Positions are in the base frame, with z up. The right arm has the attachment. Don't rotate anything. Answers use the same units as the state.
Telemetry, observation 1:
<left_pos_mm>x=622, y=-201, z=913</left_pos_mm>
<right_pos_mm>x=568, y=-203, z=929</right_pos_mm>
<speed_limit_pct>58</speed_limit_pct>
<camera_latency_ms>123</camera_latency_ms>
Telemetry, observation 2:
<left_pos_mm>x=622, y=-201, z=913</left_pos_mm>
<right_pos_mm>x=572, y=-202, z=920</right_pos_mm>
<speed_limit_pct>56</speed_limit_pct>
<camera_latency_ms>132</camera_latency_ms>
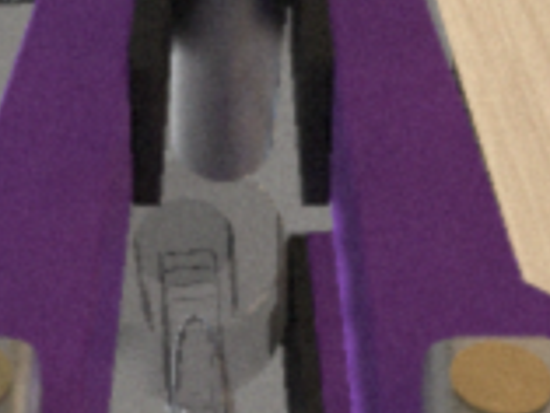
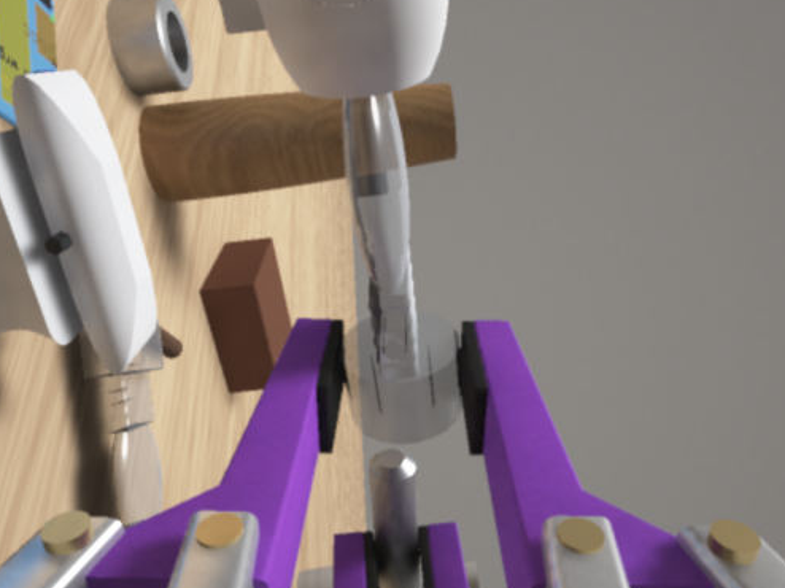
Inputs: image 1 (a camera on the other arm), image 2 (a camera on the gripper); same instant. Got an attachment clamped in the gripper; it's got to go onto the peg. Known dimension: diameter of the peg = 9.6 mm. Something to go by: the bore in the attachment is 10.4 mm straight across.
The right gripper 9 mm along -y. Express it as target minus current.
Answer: x=0, y=-9, z=0
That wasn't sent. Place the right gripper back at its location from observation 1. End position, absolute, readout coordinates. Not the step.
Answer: x=568, y=-203, z=929
